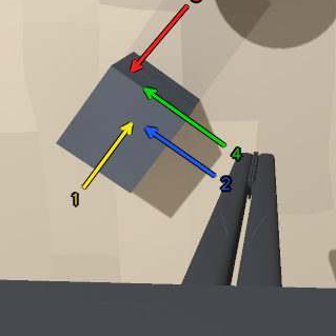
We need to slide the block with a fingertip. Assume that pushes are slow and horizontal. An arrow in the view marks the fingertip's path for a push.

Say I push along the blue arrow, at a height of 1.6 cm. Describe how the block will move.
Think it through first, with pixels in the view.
The push goes from (214, 175) to (146, 128).
In the view, it goes mostly left.
The center of mass is at (132, 120).
The push's line passes through the center of mass.
Pushing left, through the center of mass, slides it with almost no turn.
Answer: It slides along with almost no turn.
